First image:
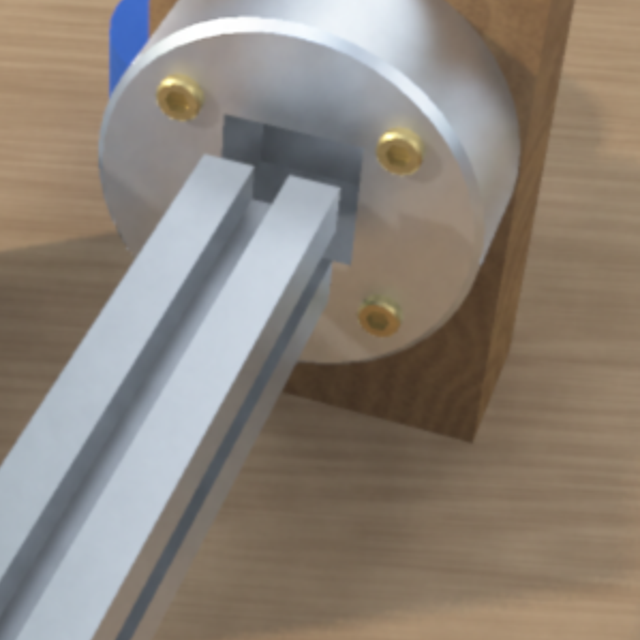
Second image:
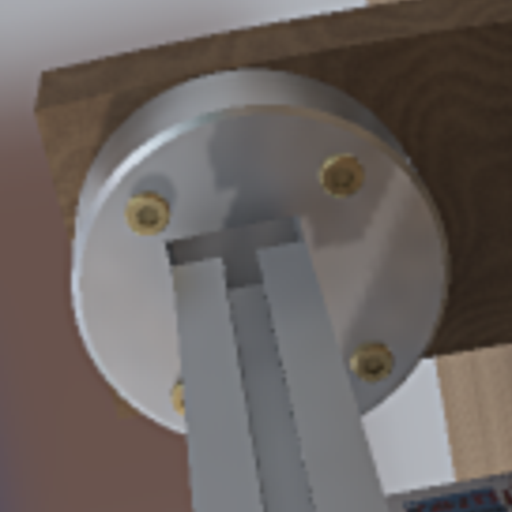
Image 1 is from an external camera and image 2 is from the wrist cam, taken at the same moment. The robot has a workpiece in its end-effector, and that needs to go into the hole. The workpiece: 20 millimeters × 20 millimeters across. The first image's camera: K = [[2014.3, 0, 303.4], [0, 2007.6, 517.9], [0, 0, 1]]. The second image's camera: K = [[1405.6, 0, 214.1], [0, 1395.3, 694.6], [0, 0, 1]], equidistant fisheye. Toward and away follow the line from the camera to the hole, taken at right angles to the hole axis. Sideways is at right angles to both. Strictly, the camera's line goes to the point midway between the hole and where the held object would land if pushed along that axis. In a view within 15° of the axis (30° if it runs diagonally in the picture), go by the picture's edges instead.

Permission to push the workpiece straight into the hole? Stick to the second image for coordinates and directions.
Yes. It's lined up and straight, so guide it straight in.
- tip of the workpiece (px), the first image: x=267, y=228
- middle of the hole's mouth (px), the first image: x=288, y=191
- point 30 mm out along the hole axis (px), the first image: x=219, y=310
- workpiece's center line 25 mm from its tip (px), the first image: x=207, y=331
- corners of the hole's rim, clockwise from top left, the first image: x=223, y=113, x=363, y=147, x=351, y=265, x=217, y=231
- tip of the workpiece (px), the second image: x=250, y=312
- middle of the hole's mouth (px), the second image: x=244, y=288
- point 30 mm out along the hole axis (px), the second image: x=262, y=372
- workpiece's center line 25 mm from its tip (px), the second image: x=265, y=387
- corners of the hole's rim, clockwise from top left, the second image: x=164, y=241, x=299, y=214, x=321, y=333, x=192, y=359
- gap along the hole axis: 9.7 mm
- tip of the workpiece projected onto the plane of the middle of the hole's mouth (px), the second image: x=245, y=287
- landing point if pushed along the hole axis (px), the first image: x=288, y=192
